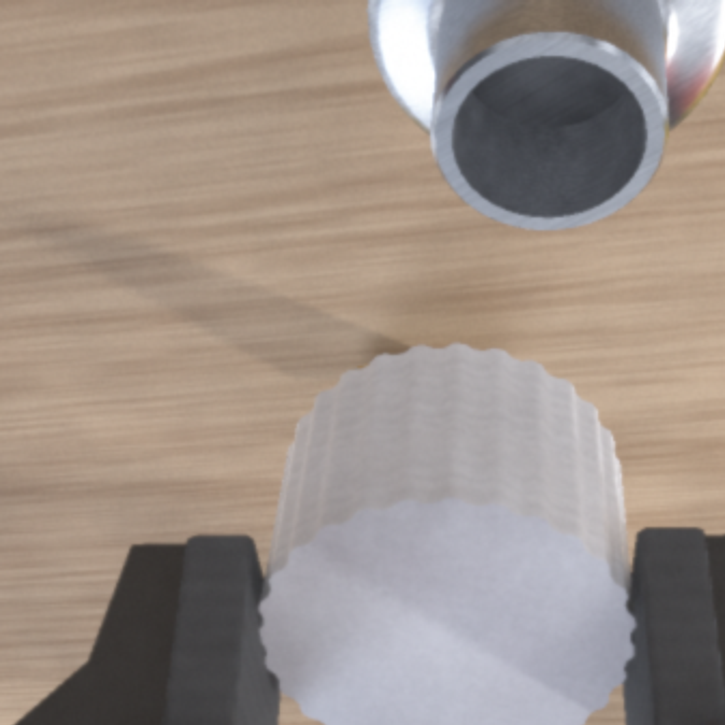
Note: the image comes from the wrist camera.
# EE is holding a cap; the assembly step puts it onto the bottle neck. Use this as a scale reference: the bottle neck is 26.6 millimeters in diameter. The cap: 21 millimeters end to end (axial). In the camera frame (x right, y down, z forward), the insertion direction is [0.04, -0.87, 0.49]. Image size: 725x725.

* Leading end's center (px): [453, 486]
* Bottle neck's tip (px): [548, 142]
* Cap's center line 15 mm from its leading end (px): [448, 595]
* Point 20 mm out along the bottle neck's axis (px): [547, 272]
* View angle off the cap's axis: 39°
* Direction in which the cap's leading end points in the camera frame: [0.02, -0.73, 0.69]
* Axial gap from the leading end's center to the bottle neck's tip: 0.0467 m
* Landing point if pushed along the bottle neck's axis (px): [470, 151]
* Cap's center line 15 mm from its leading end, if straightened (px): [446, 621]
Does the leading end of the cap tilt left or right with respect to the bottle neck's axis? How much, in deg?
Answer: 1° left
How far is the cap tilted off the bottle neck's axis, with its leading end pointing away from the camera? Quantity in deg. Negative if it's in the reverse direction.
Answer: +14
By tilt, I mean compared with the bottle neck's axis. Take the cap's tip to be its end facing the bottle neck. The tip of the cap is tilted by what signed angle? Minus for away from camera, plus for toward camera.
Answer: -14°
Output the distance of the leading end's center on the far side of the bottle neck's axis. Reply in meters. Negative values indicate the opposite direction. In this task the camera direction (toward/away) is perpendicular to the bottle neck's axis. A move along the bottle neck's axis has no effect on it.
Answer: +0.0015
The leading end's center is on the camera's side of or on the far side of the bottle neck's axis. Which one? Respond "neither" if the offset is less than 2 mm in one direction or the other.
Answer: neither
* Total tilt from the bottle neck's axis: 14°
